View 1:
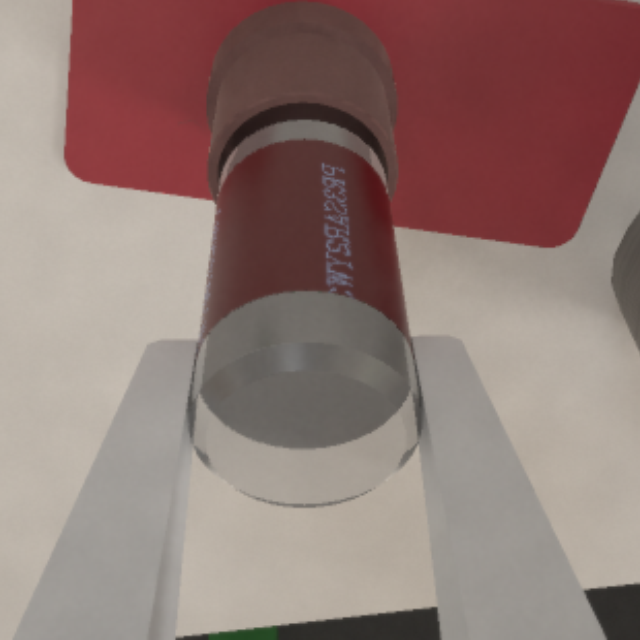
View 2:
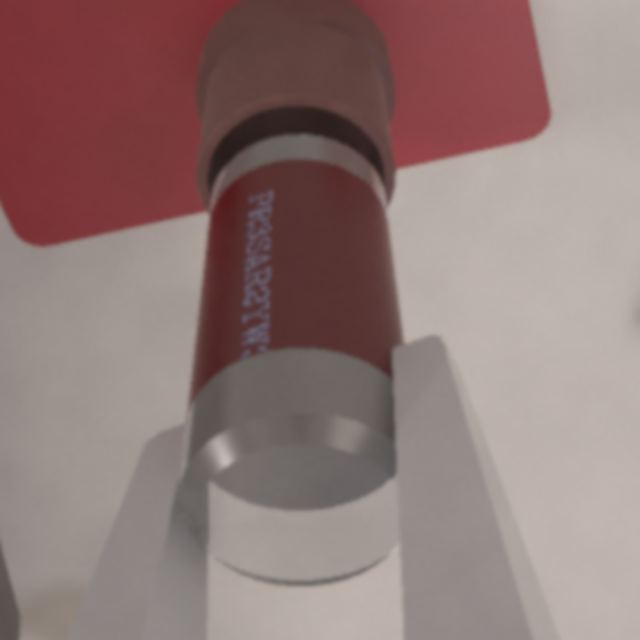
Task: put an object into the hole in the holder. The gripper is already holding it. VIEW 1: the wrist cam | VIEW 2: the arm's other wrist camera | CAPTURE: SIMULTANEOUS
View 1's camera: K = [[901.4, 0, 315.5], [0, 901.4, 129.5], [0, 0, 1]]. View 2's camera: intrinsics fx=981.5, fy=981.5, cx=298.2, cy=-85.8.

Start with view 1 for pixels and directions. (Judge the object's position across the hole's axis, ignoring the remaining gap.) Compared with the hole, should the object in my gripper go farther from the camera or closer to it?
It should go farther from the camera.

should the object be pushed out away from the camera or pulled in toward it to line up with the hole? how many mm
pushed out away from the camera, 1 mm

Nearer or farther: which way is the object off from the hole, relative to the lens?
Nearer
